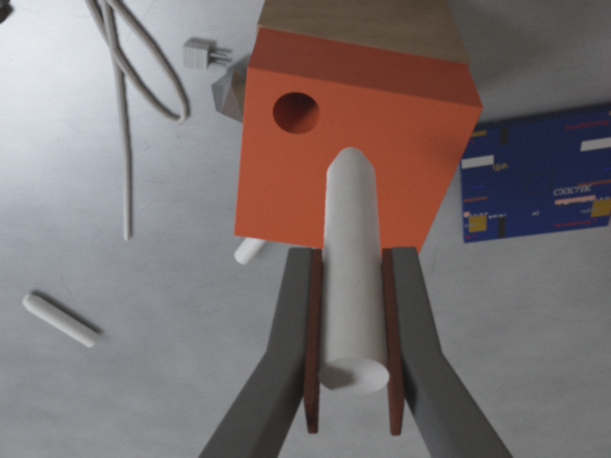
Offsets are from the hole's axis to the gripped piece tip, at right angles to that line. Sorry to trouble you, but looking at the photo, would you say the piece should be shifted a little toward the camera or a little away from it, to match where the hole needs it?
away
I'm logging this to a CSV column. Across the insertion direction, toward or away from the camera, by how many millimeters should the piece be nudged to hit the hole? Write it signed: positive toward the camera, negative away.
-4.5
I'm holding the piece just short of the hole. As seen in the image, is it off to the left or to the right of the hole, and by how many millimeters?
To the right, 16.8 mm
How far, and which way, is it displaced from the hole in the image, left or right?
16.8 mm right
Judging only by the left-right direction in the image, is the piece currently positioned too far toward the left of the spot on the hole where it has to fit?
No
